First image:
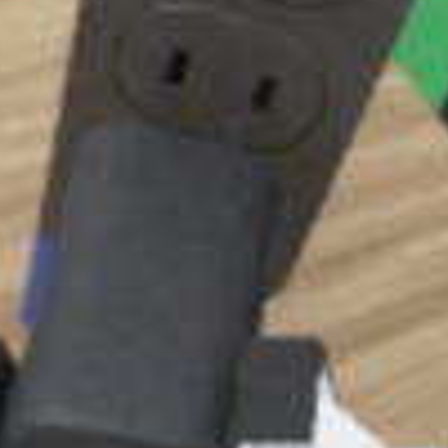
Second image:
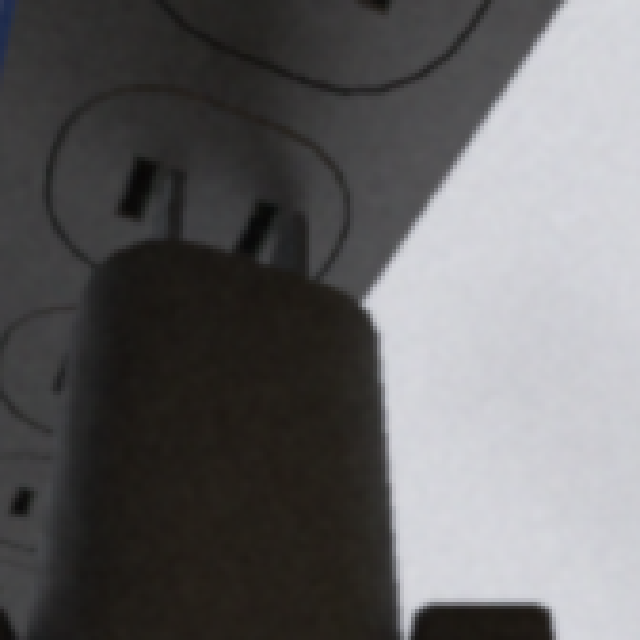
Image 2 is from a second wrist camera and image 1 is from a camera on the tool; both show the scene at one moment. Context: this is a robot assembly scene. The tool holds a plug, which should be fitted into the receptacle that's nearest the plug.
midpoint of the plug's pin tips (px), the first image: (198, 90)
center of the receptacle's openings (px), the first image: (221, 82)
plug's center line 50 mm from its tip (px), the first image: (140, 375)
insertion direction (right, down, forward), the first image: [-0.01, -0.81, 0.59]
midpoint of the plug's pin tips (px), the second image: (230, 213)
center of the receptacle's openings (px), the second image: (199, 211)
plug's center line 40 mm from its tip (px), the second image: (218, 540)
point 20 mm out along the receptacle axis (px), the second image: (188, 359)
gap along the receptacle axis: 1.0 mm
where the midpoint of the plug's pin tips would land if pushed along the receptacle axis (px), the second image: (230, 207)
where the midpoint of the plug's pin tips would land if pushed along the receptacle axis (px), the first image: (199, 85)

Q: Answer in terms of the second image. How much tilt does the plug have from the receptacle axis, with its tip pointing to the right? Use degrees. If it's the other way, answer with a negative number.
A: 0

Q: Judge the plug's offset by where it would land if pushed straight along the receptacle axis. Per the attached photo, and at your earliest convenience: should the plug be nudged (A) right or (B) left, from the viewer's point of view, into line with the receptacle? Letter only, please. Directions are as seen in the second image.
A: B

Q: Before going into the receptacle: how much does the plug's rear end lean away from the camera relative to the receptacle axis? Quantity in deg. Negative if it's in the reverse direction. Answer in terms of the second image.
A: -2

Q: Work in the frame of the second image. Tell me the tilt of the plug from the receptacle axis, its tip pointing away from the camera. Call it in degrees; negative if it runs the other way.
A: 2

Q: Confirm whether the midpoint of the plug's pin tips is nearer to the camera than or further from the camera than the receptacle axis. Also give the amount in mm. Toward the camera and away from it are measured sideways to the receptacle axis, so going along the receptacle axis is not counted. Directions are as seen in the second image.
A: nearer, 0.9 mm

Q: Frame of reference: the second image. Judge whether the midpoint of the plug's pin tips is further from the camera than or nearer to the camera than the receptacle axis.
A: nearer

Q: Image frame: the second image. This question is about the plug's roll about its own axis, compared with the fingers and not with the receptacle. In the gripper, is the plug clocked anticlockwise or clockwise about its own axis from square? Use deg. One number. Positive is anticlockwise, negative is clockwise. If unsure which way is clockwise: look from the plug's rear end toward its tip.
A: -22
